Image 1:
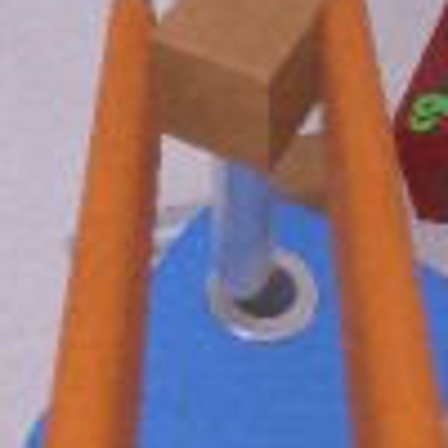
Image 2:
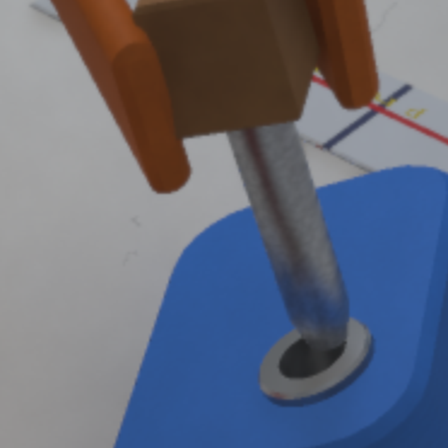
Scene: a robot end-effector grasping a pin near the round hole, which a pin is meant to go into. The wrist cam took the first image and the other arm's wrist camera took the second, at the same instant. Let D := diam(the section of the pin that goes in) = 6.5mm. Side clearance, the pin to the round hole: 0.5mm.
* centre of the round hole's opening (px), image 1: (264, 290)
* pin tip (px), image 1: (244, 284)
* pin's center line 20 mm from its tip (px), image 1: (243, 172)
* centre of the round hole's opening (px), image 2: (312, 354)
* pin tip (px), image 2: (328, 337)
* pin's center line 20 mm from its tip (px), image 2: (276, 175)
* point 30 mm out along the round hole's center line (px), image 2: (190, 115)
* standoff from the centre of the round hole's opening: 0.9 mm
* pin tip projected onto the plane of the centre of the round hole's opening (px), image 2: (331, 343)
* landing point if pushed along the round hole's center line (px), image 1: (243, 288)
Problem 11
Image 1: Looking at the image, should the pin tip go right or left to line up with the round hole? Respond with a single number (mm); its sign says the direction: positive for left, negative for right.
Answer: -2.2
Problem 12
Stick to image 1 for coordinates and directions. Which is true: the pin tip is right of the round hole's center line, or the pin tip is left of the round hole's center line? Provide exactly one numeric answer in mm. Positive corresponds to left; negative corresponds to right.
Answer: 2.2
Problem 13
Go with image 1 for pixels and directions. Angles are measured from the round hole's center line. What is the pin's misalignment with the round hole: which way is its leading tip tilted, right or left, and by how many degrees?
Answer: Right, 7 degrees
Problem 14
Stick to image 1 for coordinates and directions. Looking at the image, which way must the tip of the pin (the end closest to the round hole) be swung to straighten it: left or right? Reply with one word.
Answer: left
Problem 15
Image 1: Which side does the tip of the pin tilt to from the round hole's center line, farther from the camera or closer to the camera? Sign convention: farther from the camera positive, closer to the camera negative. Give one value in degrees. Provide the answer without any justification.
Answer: -2
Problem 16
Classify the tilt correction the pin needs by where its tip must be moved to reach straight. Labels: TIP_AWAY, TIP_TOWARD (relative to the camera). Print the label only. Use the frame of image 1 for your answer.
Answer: TIP_AWAY
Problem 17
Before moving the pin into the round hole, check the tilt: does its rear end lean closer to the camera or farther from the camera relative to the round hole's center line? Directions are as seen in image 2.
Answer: closer
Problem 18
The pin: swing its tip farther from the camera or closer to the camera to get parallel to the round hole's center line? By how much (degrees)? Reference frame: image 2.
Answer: 3° closer
